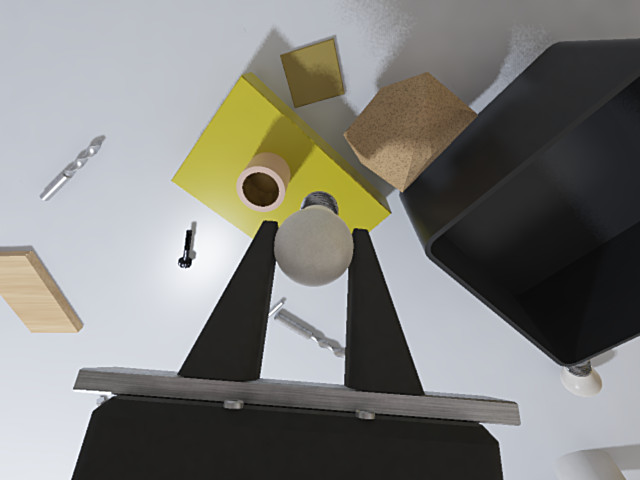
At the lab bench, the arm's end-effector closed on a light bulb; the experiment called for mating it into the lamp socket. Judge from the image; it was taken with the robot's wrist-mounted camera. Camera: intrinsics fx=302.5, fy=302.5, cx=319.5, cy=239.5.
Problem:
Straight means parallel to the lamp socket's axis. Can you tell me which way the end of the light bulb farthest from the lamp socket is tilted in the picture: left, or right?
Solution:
Left

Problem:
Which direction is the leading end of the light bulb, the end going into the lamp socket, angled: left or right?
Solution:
right

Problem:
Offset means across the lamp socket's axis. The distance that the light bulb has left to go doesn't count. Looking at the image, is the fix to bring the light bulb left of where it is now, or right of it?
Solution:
The fix is to bring it left.

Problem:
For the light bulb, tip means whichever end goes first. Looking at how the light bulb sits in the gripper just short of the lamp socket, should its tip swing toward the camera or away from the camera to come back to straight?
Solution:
Its tip should swing 2.2° toward the camera.

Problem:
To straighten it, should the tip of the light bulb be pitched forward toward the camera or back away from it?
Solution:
The tip should be pitched forward toward the camera.
